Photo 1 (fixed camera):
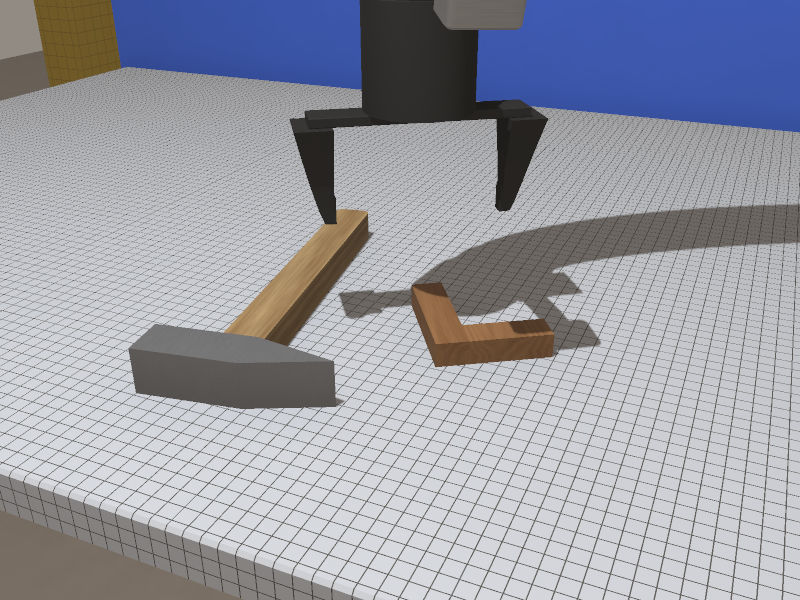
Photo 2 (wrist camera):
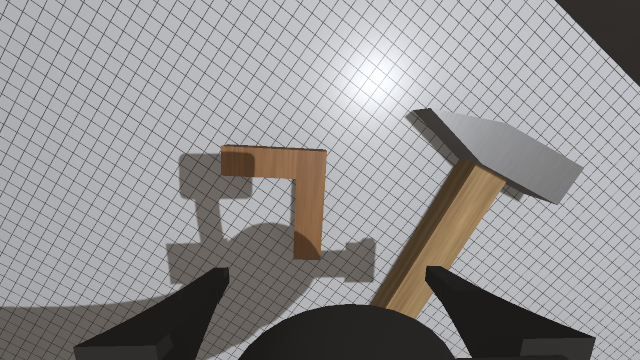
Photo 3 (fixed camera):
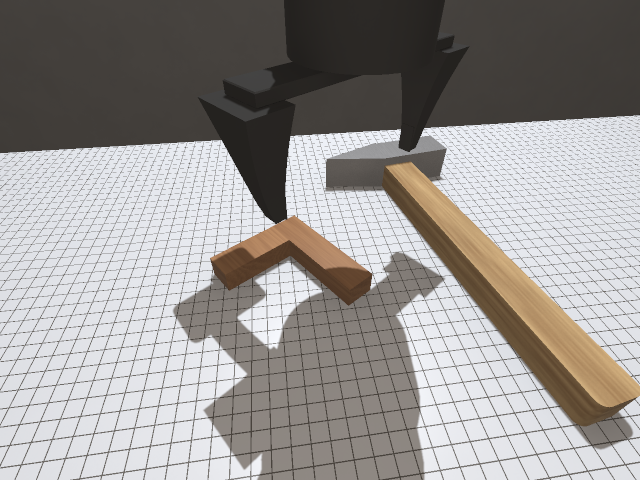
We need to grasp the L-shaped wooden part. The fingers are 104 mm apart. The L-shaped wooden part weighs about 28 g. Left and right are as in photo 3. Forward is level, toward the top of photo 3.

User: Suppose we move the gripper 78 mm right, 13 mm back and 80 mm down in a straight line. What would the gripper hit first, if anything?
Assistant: The hammer
